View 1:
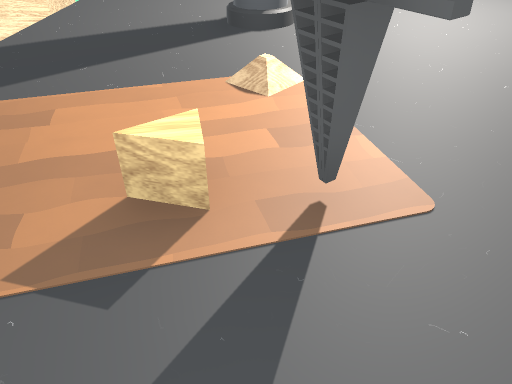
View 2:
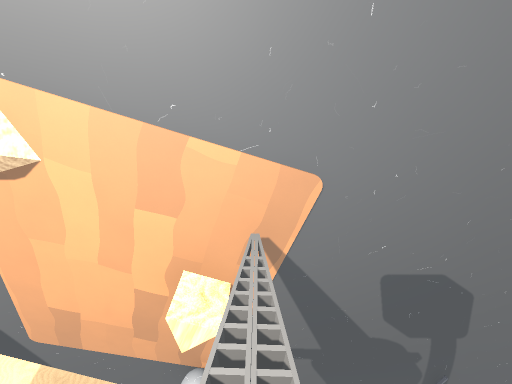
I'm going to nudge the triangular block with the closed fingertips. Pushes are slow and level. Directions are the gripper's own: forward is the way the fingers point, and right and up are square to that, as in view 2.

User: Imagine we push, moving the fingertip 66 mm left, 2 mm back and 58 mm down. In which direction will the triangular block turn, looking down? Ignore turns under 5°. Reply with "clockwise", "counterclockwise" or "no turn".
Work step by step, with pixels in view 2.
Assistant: The push goes from (254, 237) to (171, 288).
In view 2, it goes mostly left.
The center of mass is at (197, 308). Projected to the push's height, it's at (200, 295).
The push's line passes above the center of mass.
Pushing left, above the center of mass, turns it counterclockwise.
Answer: counterclockwise
